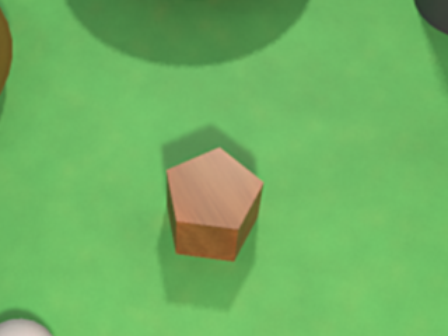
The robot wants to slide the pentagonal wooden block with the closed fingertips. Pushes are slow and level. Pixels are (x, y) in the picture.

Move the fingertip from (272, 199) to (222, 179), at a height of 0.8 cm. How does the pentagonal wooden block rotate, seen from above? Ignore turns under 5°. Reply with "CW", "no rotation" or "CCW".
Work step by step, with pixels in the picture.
In the picture, it goes mostly left.
The center of mass is at (211, 207). Projected to the push's height, it's at (210, 216).
The push's line passes above the center of mass.
Pushing left, above the center of mass, turns it counterclockwise.
Answer: CCW
